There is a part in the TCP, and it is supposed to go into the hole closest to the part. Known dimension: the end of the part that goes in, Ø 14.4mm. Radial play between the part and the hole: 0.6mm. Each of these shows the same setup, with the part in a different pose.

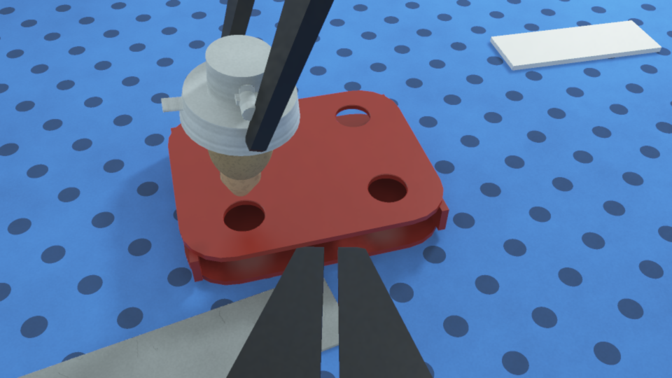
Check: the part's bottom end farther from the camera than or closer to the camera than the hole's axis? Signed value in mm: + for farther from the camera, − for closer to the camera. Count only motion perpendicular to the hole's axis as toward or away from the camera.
1.8

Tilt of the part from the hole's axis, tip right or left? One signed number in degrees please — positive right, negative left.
-5
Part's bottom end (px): (240, 189)
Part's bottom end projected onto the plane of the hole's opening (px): (243, 211)

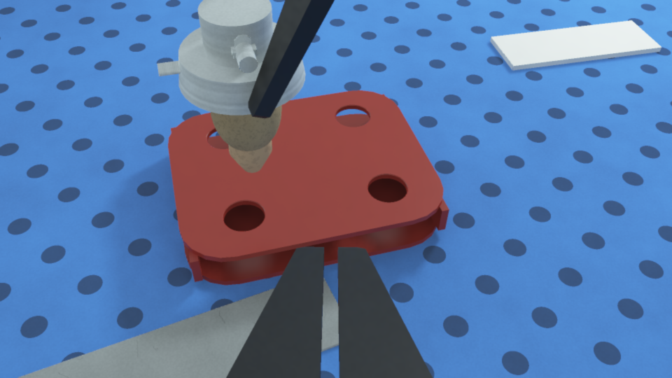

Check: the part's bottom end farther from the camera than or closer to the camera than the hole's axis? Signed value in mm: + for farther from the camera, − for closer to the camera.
-2.3

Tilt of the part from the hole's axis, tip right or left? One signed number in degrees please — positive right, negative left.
0

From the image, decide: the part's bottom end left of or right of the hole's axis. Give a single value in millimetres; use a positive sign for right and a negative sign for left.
5.2
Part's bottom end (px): (252, 166)
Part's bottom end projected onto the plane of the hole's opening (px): (258, 218)

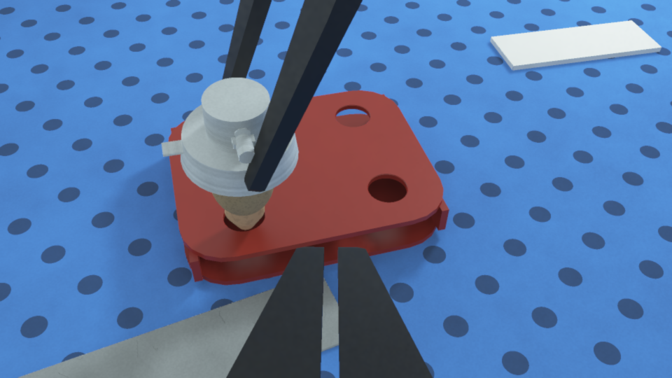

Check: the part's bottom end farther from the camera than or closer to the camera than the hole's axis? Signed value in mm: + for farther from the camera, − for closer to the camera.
-4.3

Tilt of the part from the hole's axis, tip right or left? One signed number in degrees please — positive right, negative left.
-2

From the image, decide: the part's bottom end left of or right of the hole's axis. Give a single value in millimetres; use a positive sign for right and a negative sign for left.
0.3
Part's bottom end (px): (245, 222)
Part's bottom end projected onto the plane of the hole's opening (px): (245, 223)

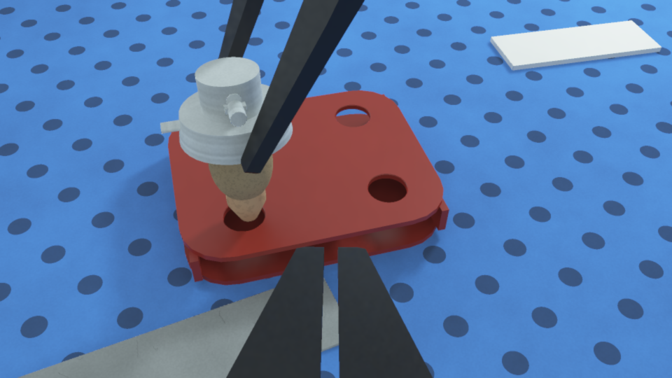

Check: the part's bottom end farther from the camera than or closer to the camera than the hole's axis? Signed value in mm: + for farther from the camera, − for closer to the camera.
-1.1

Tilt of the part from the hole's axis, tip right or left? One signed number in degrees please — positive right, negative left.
1

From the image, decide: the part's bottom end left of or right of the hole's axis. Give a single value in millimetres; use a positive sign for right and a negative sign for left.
1.8
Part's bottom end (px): (249, 215)
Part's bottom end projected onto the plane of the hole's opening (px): (249, 216)

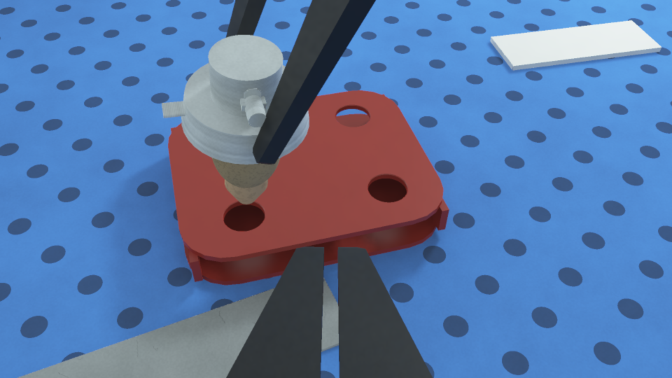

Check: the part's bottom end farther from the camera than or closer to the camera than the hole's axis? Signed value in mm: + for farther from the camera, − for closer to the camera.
-8.6

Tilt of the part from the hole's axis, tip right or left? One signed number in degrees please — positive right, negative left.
-4

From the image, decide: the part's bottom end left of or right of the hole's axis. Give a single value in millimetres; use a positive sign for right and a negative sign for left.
1.7
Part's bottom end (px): (246, 197)
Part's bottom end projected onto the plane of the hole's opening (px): (250, 231)

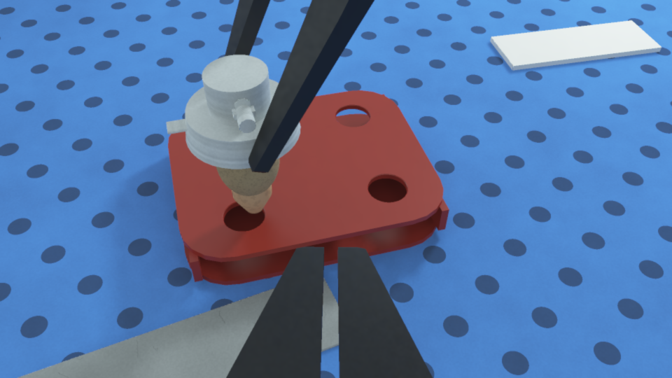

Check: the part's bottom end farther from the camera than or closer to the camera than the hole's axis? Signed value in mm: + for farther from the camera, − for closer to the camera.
0.8

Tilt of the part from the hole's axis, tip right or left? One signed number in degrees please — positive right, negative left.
1

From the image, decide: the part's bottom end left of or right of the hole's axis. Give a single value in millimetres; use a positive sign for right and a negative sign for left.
4.3
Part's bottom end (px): (254, 207)
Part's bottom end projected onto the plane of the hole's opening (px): (255, 212)

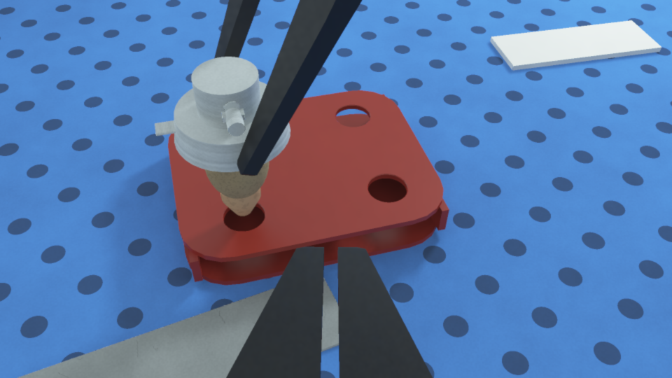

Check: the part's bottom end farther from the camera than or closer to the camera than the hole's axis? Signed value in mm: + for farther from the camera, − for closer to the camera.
0.0

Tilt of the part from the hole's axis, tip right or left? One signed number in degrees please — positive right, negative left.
0

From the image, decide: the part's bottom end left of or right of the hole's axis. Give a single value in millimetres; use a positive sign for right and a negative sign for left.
0.0
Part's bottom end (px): (243, 209)
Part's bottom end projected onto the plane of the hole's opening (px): (244, 215)

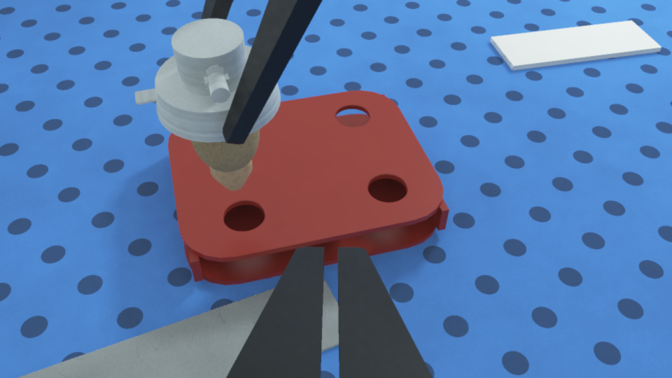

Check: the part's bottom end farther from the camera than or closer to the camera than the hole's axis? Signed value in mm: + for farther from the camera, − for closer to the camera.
-1.7

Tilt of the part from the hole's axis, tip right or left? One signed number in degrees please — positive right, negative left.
2

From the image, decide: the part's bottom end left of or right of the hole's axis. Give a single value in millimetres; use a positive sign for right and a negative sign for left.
-1.8
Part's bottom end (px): (234, 184)
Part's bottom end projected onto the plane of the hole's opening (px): (239, 219)
